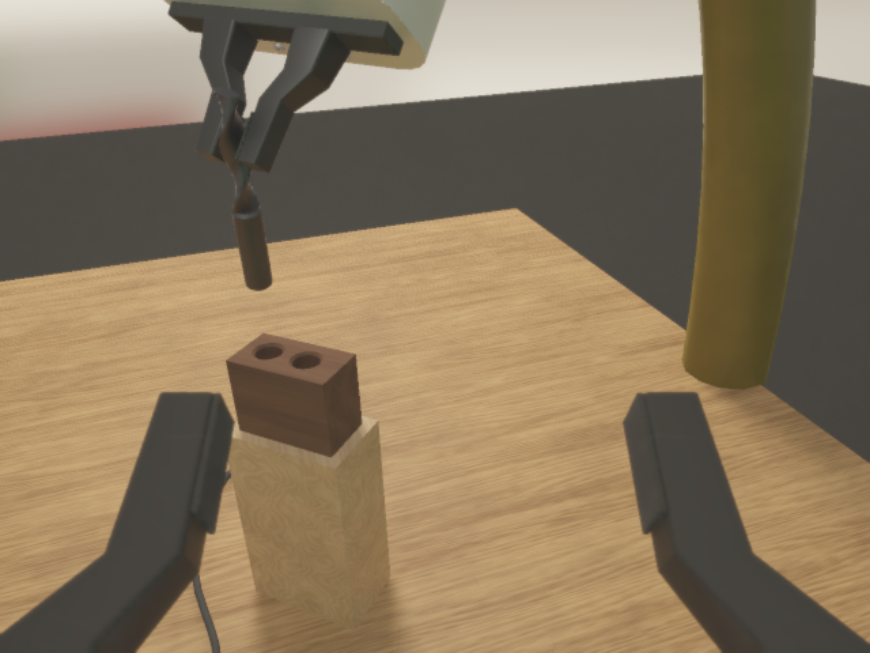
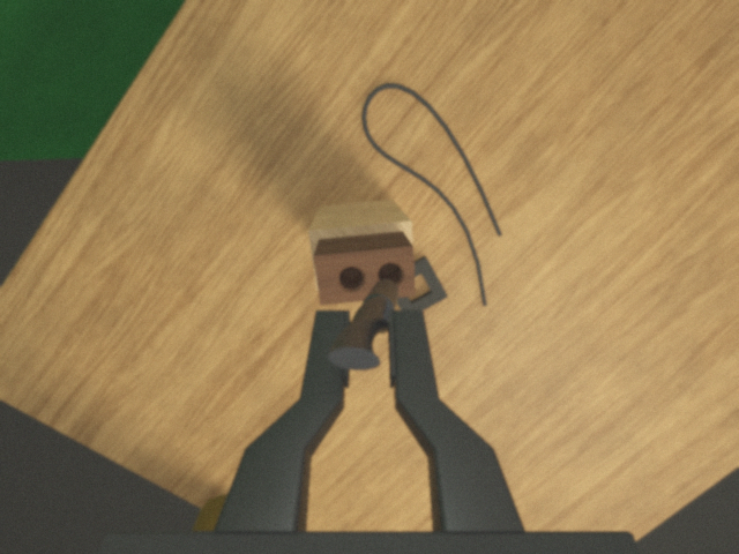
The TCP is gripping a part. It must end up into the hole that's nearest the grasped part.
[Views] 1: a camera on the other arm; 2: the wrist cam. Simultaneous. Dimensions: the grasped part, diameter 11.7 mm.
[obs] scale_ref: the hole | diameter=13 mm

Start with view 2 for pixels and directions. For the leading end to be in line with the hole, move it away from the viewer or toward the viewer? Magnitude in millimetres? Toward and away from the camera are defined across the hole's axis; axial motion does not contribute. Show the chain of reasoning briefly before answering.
View 2: leading end at x=386, y=291, hole at x=390, y=275
View 1: leading end at x=259, y=284, hole at x=268, y=351
Let g be the gap along the axis, d the offset away from view 2's camera, and s the offset to the right in view 2
s ≈ -4.3 mm
In view 2 it looks 6.5 mm out along the axis: 0.33 g + 0.94 d + 0.03 s = 6.5
In view 1 it looks 29.3 mm out along the axis: 0.87 g + 0.42 d + 0.24 s = 29.3
Solving: g = 37.9 mm, d = -6.2 mm
Answer: away, 6.2 mm

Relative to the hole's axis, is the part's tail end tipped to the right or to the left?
left

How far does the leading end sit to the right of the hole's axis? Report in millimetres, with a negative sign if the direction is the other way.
-4.3

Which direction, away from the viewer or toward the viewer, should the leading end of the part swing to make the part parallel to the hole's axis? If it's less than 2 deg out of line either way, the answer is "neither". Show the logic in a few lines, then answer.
Leading end at x=386, y=291
50 mm back along its center line: x=373, y=319
If it were straight, that would be at x=400, y=347
The difference has a component of 32.1 px toward the viewer
At about 2.85 px/mm, that's 32.1 / 2.85 = 11.3 mm
Its tail end leans asin(11.3 / 50) = 13° that way, so its leading end points away from the viewer
Answer: toward
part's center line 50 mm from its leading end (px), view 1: x=241, y=183
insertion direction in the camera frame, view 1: [0.03, 0.87, 0.48]
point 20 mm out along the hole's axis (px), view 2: x=394, y=287
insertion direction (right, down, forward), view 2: [-0.05, -0.31, 0.95]
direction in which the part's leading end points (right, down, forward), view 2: [0.12, -0.13, 0.98]
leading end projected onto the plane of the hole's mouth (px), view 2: x=379, y=267
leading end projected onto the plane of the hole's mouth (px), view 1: x=271, y=358
